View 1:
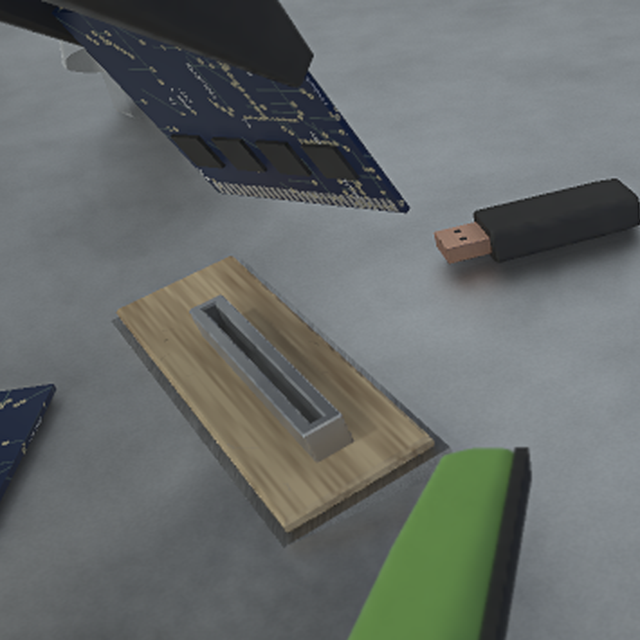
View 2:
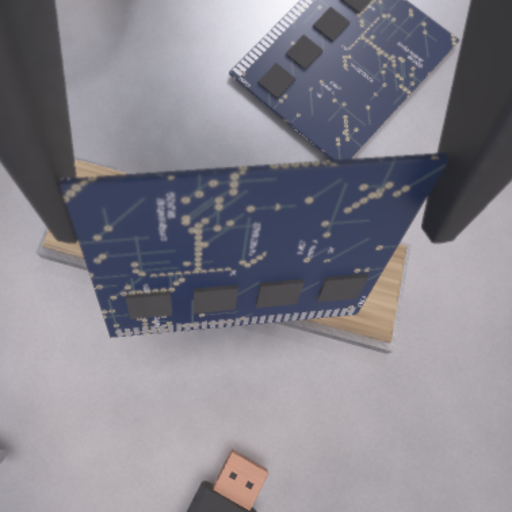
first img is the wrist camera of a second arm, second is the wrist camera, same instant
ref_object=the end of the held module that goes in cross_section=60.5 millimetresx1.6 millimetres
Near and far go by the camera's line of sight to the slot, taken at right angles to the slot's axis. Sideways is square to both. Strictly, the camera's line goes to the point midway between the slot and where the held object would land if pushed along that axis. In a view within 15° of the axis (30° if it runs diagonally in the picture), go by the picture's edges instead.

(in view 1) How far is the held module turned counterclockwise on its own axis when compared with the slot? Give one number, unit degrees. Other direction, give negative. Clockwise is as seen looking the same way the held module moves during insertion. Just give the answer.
22
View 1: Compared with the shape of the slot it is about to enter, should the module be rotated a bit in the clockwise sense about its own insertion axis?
Yes
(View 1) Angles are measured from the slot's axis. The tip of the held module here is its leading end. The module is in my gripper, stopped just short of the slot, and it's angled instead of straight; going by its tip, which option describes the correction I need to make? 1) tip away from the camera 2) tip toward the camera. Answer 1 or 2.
2
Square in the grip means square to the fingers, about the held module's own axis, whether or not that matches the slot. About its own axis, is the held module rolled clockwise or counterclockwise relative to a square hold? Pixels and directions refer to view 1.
counterclockwise
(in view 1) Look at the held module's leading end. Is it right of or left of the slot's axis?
right
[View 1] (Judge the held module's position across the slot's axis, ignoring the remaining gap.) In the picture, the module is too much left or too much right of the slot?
Too much right
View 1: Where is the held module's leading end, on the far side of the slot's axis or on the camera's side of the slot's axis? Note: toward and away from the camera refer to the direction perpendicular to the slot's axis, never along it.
far side
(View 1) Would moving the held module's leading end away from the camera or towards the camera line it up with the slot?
towards
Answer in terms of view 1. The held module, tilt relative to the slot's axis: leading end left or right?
right
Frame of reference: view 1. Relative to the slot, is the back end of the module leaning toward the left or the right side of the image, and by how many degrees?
Toward the left side, 15 degrees
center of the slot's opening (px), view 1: x=257, y=357
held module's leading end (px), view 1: x=309, y=200
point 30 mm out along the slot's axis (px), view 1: x=192, y=232
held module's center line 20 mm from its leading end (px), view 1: x=251, y=131
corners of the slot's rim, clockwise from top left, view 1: x=202, y=308, x=214, y=302, x=322, y=415, x=309, y=422
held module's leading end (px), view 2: x=235, y=323
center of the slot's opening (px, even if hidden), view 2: x=192, y=227
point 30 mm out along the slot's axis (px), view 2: x=190, y=178
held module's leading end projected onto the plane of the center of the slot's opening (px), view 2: x=230, y=335
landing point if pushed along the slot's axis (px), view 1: x=338, y=267
